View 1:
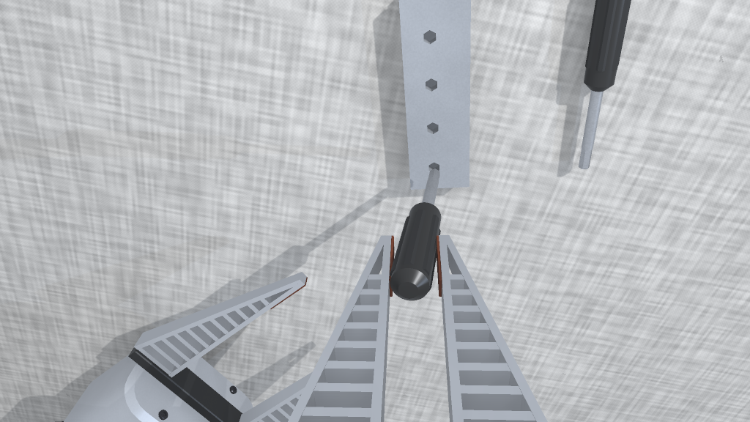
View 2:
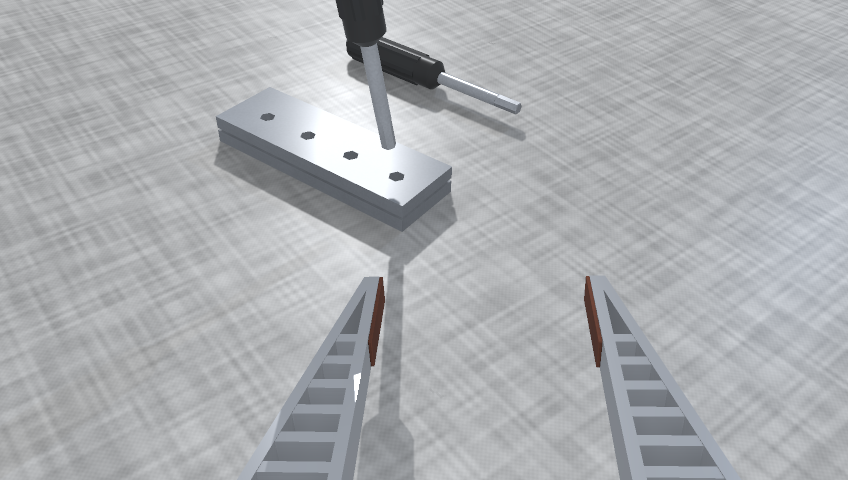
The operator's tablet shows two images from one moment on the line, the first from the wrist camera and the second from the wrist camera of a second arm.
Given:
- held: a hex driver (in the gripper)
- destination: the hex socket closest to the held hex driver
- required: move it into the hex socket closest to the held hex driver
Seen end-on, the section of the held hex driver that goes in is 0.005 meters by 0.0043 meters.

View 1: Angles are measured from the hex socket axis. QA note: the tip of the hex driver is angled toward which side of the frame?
Right

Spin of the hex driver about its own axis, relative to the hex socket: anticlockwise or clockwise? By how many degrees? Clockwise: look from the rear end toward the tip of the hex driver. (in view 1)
2° clockwise

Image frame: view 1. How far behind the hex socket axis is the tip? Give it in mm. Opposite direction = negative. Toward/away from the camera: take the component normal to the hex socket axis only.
-3.1

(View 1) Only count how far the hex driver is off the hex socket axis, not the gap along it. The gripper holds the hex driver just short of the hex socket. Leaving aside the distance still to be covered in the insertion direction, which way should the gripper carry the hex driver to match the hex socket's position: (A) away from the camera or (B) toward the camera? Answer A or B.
A

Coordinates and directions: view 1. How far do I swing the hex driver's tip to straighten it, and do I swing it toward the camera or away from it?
6°, toward the camera

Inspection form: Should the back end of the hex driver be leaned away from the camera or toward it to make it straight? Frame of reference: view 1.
The back end should be leaned 6° away from the camera.
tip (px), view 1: [434, 173]
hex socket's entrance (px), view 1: [434, 167]
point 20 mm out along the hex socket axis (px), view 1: [435, 189]
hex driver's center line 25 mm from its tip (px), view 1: [429, 198]
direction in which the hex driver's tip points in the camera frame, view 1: [0.19, -0.46, 0.87]
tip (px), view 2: [389, 146]
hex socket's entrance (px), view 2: [396, 176]
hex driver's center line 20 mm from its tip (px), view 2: [378, 94]
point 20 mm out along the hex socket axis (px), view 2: [396, 125]
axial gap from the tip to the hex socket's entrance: 10.8 mm
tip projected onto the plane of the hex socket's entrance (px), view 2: [389, 173]
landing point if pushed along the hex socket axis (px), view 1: [434, 161]
